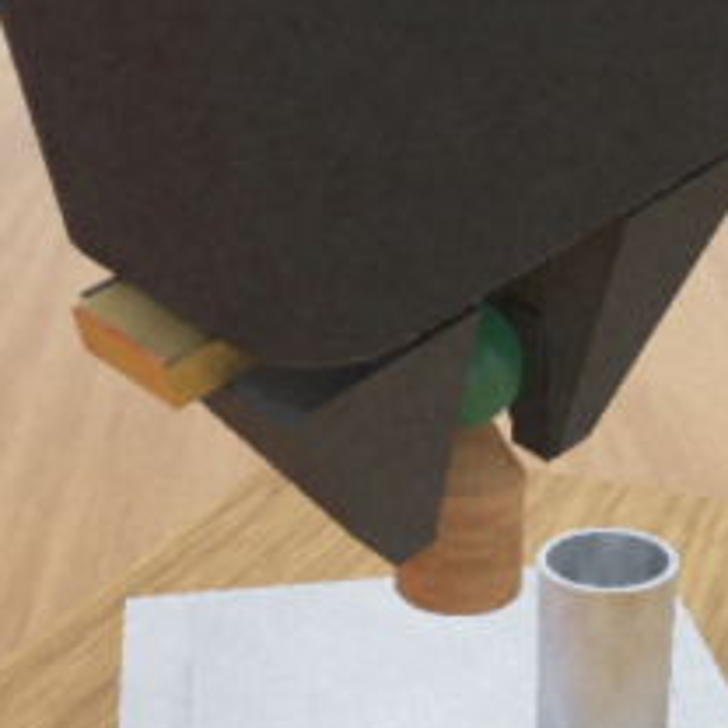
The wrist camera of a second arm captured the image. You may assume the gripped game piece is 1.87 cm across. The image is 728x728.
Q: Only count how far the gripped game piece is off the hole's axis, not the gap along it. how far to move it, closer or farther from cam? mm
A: farther, 10.7 mm
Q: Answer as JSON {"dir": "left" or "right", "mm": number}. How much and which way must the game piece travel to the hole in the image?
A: {"dir": "right", "mm": 22.2}
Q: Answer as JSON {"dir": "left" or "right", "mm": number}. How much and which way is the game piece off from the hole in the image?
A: {"dir": "left", "mm": 22.2}
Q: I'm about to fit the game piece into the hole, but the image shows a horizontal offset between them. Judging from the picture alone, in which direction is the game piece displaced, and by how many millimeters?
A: Left, 22.2 mm.
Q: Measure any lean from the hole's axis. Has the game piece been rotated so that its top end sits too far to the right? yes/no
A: yes
